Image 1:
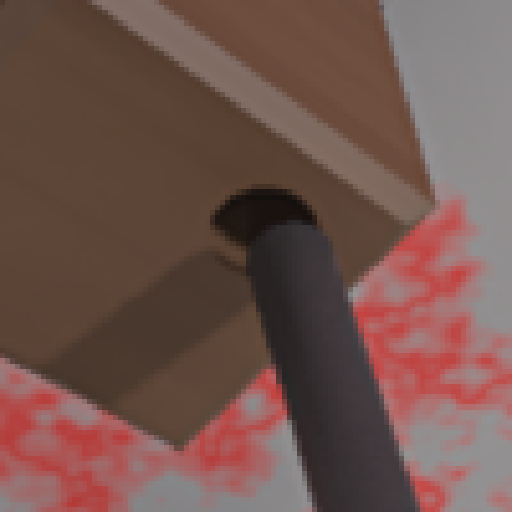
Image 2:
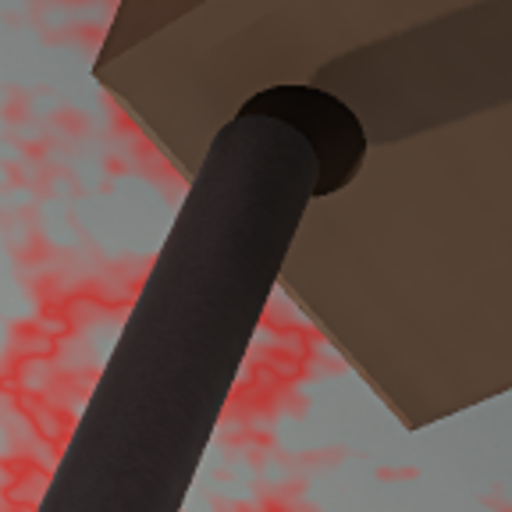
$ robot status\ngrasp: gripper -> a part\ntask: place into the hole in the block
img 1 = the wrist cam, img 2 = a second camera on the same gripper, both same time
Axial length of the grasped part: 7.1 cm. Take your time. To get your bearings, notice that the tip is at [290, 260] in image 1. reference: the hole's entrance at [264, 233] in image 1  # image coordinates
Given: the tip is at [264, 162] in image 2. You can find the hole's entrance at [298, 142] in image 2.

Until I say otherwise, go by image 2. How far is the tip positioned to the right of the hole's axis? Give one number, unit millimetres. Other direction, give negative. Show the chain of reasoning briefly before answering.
Tip at [264, 162], hole at [298, 142]
Gap along the axis ≈ 3.3 mm
Pushed straight in, it lands at [274, 131]
Its miss has a component of 26.4 px to the left
Scale that way ≈ 15.73 px/mm
Offset = 26.4 / 15.73 = 1.7 mm
So: -1.7
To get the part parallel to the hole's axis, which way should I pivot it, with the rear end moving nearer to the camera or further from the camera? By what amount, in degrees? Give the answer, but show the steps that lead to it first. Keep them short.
If it were straight, the part would be seen about 38° from end-on
It's seen about 39° from end-on
Its rear end leans 39 - 38 = 1° further from the camera, so its tip points nearer to the camera
So: Nearer, 1 degree
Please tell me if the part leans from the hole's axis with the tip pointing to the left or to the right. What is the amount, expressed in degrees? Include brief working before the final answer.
Tip at [264, 162]
20 mm back along its center line: [171, 370]
If it were straight, that would be at [195, 375]
The difference has a component of 24.3 px to the left
At about 17.57 px/mm, that's 24.3 / 17.57 = 1.4 mm
Its rear end leans asin(1.4 / 20) = 4° that way, so its tip points to the right
So: Right, 4 degrees
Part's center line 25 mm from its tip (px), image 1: [357, 478]
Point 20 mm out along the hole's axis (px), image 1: [294, 401]
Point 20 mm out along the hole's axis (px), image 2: [234, 349]
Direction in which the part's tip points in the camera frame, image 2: [0.32, -0.72, 0.61]
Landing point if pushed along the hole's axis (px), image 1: [285, 235]
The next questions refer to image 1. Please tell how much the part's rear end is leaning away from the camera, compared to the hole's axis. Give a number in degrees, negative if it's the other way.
0
